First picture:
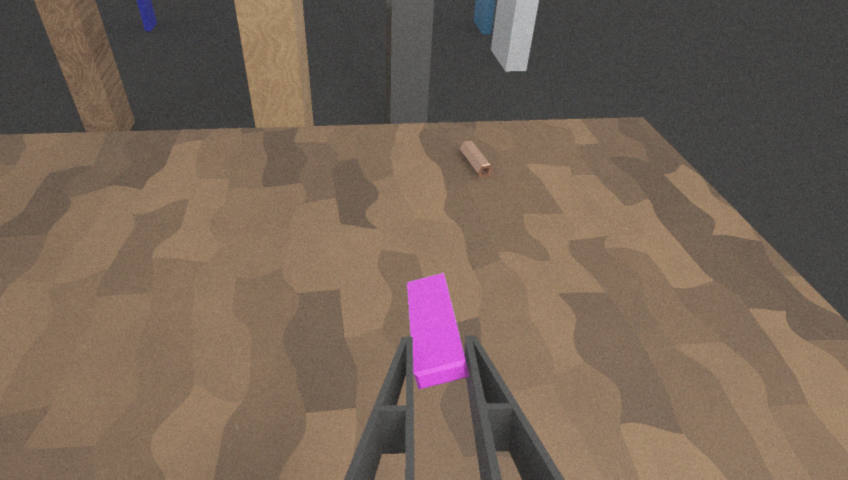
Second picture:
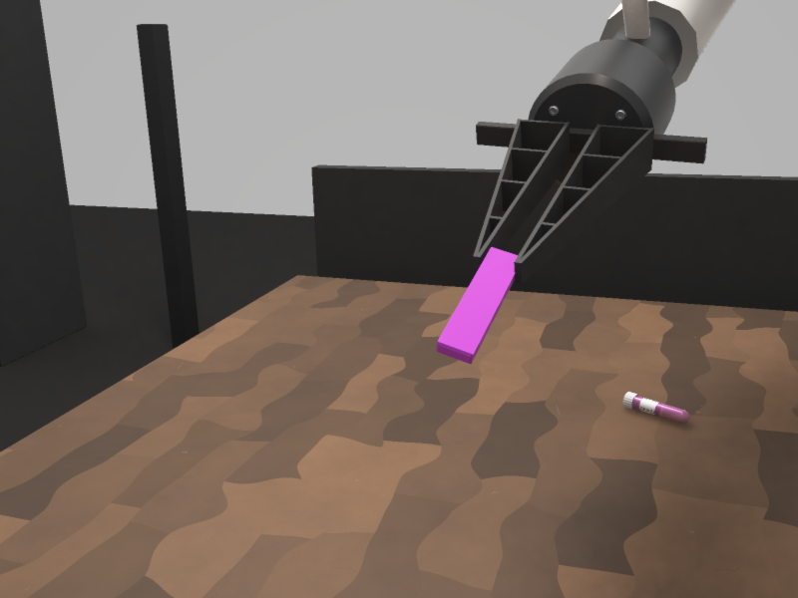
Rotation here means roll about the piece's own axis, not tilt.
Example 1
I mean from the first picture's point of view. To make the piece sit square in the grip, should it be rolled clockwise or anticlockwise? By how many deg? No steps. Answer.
Clockwise, 14°
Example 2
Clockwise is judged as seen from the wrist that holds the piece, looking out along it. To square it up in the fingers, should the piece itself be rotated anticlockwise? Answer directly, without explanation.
No
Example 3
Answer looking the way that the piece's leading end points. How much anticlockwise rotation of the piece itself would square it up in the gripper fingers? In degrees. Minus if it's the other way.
-14
